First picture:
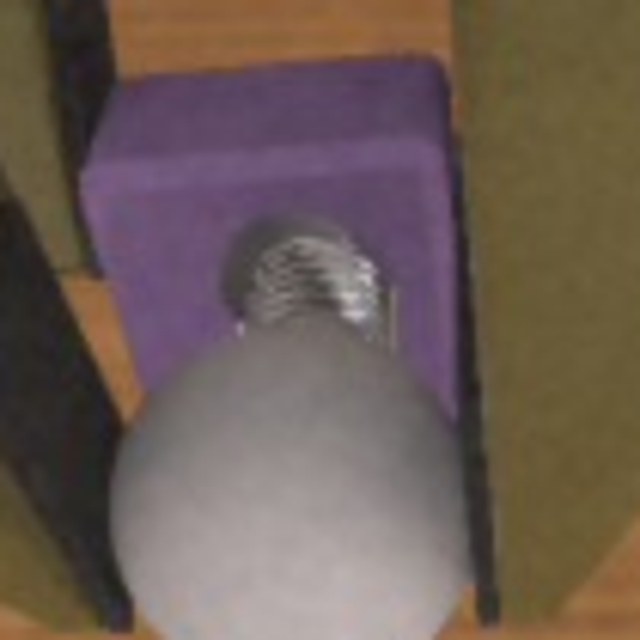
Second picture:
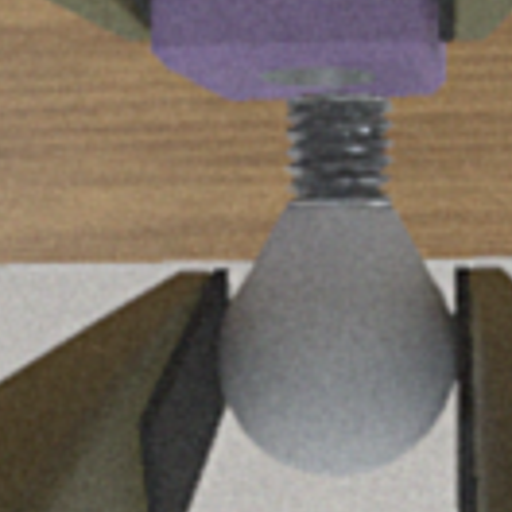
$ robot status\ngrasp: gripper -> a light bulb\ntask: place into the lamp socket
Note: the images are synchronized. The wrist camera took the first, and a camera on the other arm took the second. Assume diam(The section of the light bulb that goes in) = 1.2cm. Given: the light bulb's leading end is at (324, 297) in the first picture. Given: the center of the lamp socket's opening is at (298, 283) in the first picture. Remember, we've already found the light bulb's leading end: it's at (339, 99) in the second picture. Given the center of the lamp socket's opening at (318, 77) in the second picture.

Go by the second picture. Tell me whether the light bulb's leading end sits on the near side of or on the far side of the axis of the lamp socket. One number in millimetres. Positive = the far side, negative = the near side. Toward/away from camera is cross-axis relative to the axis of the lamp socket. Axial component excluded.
-0.5
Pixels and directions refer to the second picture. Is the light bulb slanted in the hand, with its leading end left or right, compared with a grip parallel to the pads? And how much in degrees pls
0.0°
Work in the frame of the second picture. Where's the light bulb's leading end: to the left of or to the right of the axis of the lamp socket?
Right
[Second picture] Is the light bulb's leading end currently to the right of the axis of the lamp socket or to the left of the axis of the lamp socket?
Right
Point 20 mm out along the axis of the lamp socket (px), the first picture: (276, 434)
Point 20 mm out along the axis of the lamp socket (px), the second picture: (318, 261)
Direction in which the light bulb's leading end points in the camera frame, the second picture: [-0.01, -0.99, 0.12]
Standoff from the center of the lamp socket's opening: 2.5 mm
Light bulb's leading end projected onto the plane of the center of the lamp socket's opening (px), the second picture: (339, 77)
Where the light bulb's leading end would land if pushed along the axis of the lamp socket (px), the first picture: (326, 280)
